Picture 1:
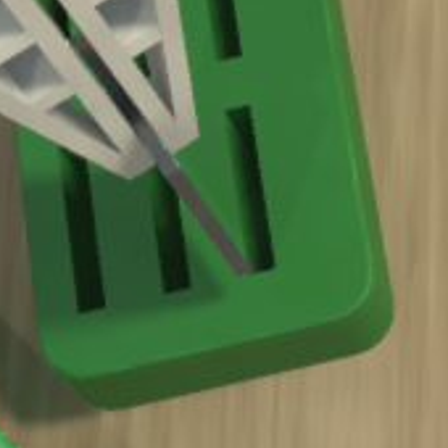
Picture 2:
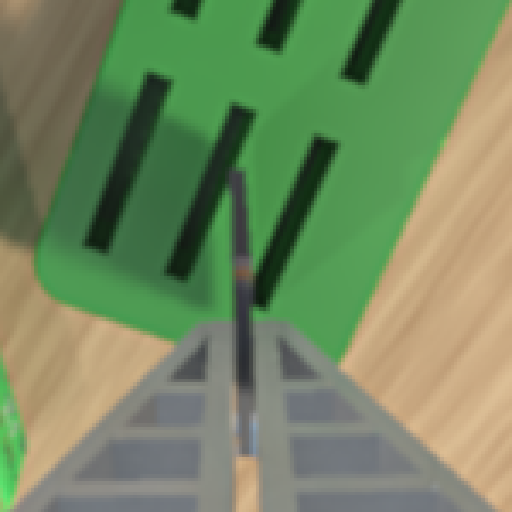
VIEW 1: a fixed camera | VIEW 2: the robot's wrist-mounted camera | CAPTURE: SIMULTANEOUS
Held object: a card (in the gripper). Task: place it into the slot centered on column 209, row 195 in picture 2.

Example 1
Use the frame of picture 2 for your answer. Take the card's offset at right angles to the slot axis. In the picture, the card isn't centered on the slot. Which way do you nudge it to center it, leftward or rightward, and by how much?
Leftward, 4 mm

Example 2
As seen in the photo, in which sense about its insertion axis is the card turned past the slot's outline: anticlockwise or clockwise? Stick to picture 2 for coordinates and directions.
anticlockwise

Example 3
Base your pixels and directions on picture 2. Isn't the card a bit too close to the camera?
No
